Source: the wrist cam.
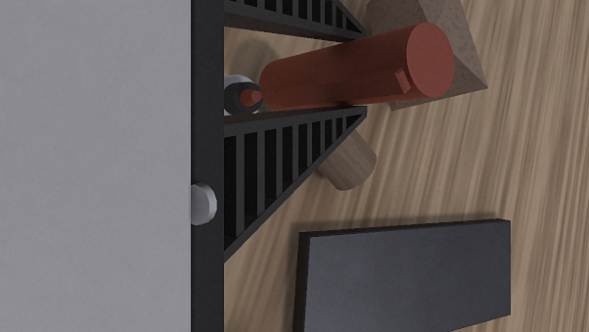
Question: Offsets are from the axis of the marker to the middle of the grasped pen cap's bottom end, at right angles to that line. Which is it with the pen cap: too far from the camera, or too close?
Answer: Too far from the camera, 3.0 mm.
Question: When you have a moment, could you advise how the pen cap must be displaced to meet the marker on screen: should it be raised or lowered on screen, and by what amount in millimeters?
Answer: Lowered, 1.9 mm
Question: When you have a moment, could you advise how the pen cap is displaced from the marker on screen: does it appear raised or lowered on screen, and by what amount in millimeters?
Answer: Raised, 1.9 mm
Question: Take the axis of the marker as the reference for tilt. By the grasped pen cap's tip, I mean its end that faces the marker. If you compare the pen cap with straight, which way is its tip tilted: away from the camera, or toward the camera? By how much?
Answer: Toward the camera, 6 degrees
